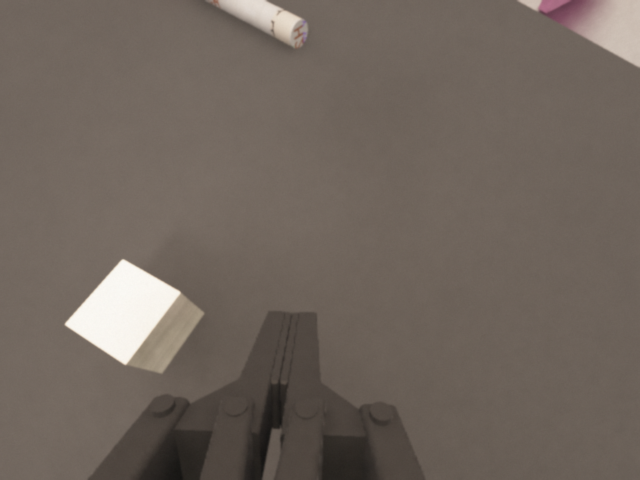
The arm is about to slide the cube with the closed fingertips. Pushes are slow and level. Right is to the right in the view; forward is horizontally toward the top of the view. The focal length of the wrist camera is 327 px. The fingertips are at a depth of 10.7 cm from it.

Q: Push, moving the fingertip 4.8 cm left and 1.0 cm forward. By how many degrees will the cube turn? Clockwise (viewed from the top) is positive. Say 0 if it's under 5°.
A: -22

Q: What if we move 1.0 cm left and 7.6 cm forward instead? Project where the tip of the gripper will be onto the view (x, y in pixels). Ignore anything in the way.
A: [275, 154]

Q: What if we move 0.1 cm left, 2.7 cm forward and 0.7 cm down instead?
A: [295, 264]

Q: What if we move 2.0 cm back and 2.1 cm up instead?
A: [282, 397]

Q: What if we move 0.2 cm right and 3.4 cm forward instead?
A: [302, 239]
